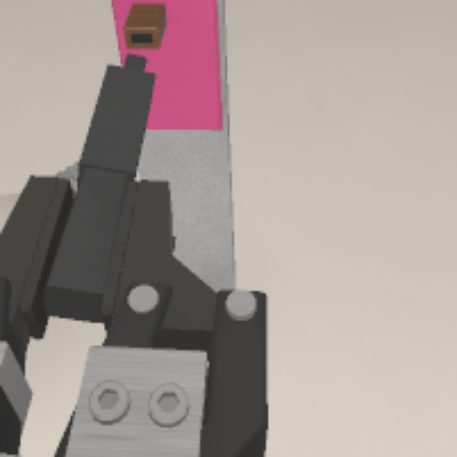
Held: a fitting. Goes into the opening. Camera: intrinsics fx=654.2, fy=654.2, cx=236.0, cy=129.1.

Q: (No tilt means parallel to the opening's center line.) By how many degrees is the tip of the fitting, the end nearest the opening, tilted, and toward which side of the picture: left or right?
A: 2° to the left

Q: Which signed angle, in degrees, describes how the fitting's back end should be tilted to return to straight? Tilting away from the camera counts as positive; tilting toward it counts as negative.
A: -6°

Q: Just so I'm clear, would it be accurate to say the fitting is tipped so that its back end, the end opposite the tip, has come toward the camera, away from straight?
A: No

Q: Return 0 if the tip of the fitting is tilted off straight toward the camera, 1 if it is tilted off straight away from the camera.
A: 0

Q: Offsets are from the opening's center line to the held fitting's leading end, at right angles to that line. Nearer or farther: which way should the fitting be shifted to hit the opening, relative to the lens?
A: Nearer

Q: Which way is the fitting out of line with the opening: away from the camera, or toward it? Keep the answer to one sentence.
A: It is out of line away from the camera.
